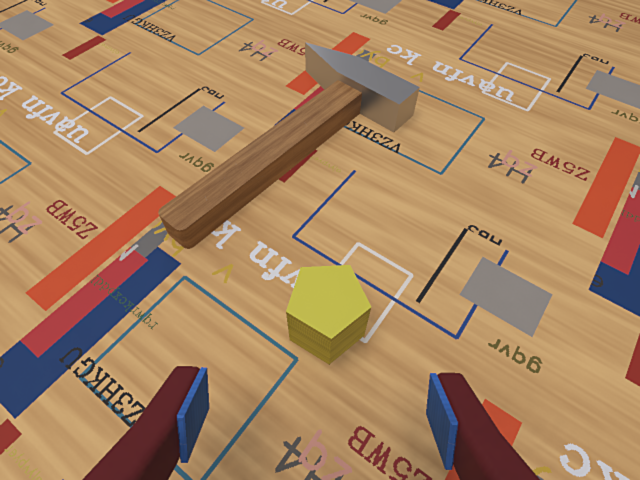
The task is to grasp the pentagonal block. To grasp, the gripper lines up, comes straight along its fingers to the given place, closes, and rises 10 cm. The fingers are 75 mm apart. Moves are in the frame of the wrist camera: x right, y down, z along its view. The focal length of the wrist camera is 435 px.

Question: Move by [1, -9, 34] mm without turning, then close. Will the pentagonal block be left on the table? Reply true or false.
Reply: true

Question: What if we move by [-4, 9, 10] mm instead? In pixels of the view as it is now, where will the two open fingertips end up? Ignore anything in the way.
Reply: [203, 403] and [408, 408]

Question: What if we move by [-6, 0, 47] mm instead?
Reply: [222, 352] and [388, 356]

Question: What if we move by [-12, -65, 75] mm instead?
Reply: [223, 212] and [368, 216]

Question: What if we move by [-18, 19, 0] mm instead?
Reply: [156, 441] and [375, 447]

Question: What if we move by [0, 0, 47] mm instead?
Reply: [235, 352] and [401, 356]

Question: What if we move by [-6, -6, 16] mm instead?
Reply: [204, 356] and [401, 361]

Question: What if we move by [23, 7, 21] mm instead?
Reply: [280, 388] and [472, 393]
